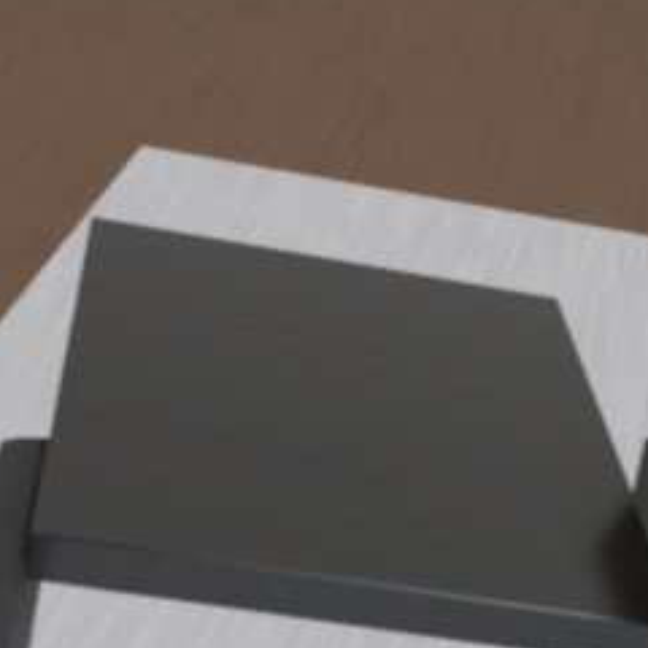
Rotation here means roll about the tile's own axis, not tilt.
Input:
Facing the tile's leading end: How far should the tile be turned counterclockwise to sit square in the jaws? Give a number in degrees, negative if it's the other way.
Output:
-11.3
